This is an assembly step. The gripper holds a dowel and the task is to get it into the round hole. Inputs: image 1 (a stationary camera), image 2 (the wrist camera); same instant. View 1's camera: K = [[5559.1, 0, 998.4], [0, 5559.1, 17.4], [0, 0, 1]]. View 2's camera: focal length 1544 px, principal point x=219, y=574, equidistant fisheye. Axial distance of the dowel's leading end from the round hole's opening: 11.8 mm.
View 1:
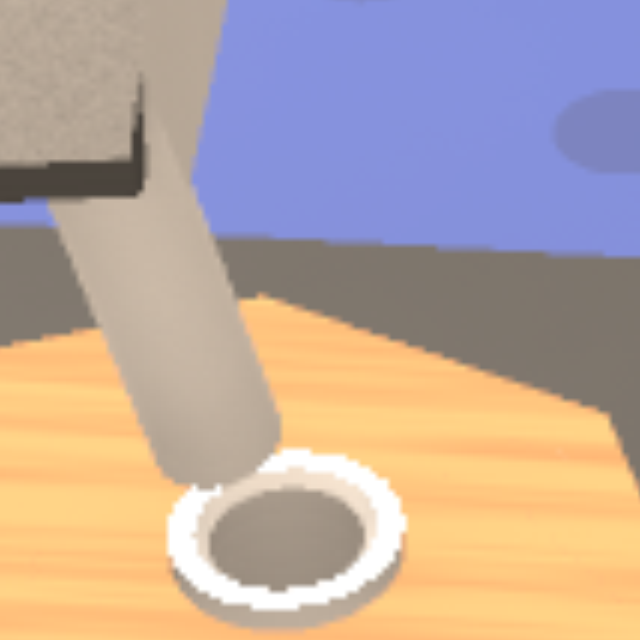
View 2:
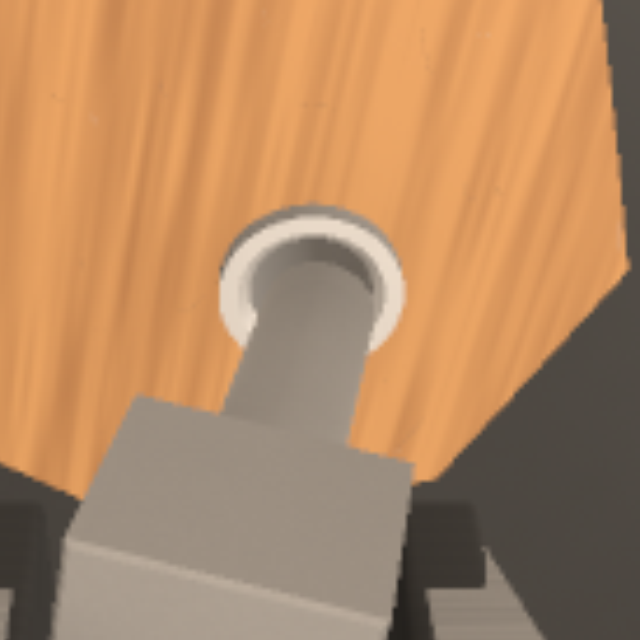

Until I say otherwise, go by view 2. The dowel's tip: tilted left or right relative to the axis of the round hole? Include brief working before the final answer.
Tip at x=319, y=309
50 mm back along its center line: x=254, y=524
If it were straight, that would be at x=345, y=602
The difference has a component of 83.3 px left
At about 10.57 px/mm, that's 83.3 / 10.57 = 7.9 mm
Its back end leans asin(7.9 / 50) = 9° that way, so its tip points right
=> Right

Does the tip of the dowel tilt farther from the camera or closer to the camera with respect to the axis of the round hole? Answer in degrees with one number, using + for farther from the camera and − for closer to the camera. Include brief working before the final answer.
Tip at x=319, y=309
50 mm back along its center line: x=254, y=524
If it were straight, that would be at x=345, y=602
The difference has a component of 73.2 px closer to the camera
At about 7.68 px/mm, that's 73.2 / 7.68 = 9.5 mm
Its back end leans asin(9.5 / 50) = 11° that way, so its tip points farther from the camera
=> 11

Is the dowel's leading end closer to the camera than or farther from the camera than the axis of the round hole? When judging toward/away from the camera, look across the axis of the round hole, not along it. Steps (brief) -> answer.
View 2: tip at x=319, y=309, round hole at x=311, y=296
View 1: tip at x=220, y=443, round hole at x=285, y=528
Let g be the gap along the axis, d the offset away from view 2's camera, and s the offset to the right in view 2
s ≈ 0.9 mm
In view 2 it looks 1.7 mm out along the axis: 0.55 g + 0.83 d = 1.7
In view 1 it looks 9.3 mm out along the axis: 0.75 g + 0.03 d + 0.66 s = 9.3
Solving: g = 11.8 mm, d = -5.8 mm
=> Closer

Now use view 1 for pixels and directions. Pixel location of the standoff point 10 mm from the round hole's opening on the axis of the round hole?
x=279, y=455

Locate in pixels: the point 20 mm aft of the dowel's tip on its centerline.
x=170, y=319

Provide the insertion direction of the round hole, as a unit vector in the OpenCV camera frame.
[-0.01, 0.81, 0.59]

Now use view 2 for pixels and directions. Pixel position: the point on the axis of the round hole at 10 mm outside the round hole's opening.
x=315, y=341

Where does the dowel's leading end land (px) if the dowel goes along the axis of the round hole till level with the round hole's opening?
x=315, y=258

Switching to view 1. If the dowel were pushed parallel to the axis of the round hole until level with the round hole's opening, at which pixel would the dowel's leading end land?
x=228, y=530

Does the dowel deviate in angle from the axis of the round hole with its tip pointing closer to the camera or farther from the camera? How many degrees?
10 degrees farther

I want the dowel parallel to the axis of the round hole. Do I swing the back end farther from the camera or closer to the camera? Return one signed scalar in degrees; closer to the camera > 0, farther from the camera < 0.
-10
